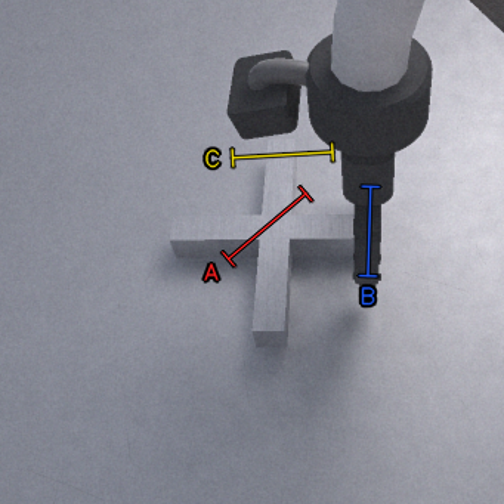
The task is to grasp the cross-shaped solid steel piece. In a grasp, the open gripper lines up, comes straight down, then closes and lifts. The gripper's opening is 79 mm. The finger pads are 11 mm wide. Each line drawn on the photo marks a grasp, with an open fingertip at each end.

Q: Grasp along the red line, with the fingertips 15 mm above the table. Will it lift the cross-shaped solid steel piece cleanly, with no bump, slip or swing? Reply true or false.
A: true
